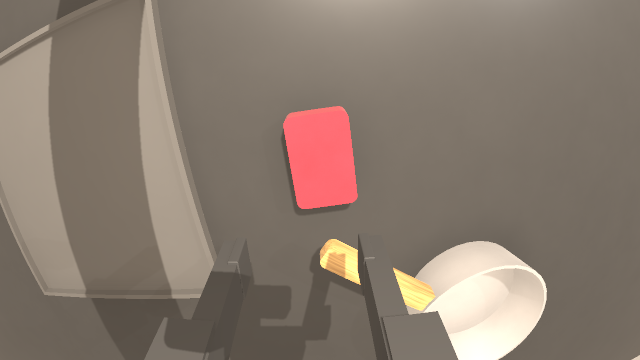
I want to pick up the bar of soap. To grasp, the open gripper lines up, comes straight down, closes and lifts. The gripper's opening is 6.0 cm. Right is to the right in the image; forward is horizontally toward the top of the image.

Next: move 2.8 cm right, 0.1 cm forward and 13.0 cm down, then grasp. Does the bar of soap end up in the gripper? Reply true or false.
false
